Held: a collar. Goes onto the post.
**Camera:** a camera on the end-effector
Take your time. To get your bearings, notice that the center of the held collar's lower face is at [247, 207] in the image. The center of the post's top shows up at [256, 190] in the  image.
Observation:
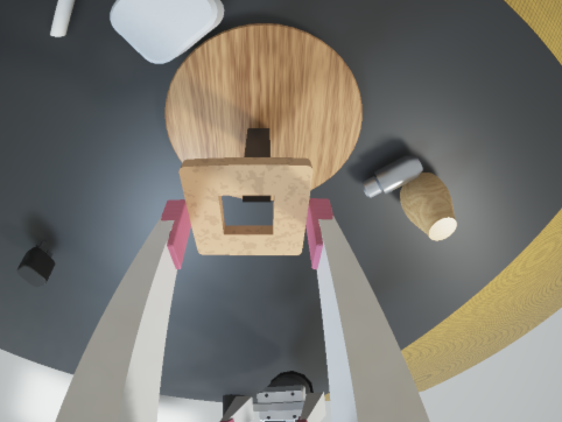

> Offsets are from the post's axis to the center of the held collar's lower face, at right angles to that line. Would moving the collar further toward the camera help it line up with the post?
Yes

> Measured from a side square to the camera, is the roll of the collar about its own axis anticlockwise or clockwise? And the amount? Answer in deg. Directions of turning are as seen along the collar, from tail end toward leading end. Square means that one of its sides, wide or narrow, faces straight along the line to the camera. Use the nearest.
6° anticlockwise

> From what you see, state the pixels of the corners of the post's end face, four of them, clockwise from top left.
[241, 179], [271, 178], [271, 202], [242, 202]

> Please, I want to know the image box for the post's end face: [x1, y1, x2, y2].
[241, 178, 271, 202]

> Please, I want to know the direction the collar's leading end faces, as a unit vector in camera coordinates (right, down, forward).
[-0.01, -0.75, 0.66]

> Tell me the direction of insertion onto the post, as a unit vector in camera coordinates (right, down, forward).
[-0.02, -0.75, 0.66]

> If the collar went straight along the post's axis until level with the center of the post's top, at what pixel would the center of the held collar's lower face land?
[248, 193]

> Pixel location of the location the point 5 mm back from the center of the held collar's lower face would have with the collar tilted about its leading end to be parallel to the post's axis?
[247, 214]

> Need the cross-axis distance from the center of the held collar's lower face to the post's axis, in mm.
4.1
